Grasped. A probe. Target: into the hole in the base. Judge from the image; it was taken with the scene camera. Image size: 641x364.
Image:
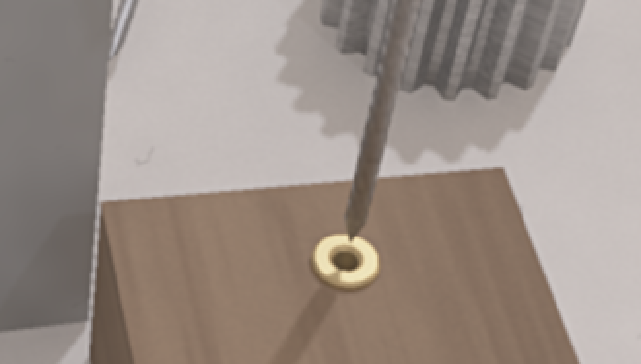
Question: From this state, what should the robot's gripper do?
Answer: It's lined up and straight, so slide it straight in.
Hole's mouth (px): [346, 258]
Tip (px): [350, 241]
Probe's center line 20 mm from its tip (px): [380, 115]
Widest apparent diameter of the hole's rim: 28 px
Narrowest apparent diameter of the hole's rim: 21 px
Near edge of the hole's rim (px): [343, 268]
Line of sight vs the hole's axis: 41.7°
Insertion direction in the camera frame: [-0.02, 0.61, 0.79]
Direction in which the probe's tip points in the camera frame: [-0.02, 0.62, 0.79]
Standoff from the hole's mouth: 2.9 mm
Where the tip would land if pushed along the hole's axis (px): [346, 258]
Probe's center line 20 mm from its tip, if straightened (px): [379, 115]
